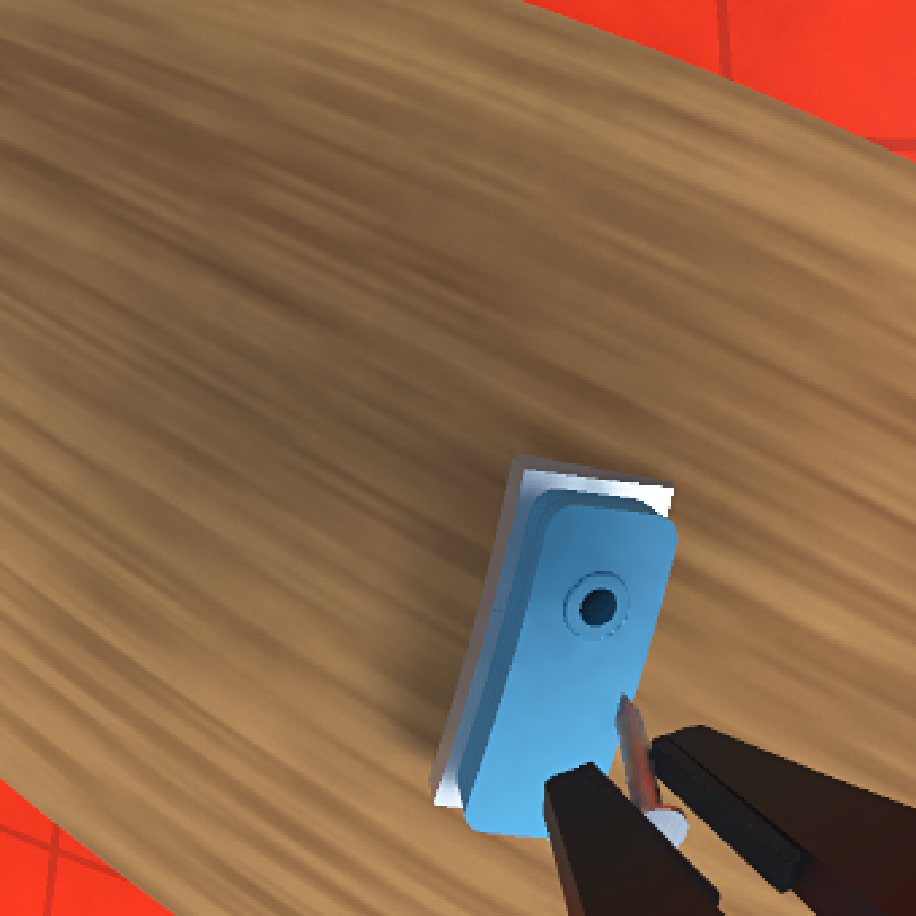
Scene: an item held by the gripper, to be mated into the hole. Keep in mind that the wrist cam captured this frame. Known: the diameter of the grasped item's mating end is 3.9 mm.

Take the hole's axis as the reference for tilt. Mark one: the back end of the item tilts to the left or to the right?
left
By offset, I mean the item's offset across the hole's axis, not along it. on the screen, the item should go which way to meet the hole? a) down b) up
b
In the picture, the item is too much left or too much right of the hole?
Too much left
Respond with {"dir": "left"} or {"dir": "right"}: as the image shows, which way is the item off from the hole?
{"dir": "left"}
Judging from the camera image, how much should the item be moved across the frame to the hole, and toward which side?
1 mm toward the right
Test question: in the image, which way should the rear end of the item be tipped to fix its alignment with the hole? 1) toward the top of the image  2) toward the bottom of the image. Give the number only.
1
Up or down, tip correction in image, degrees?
Down 12°
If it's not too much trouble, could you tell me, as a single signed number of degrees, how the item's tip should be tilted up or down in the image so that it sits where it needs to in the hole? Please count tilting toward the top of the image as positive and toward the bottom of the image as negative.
-12°
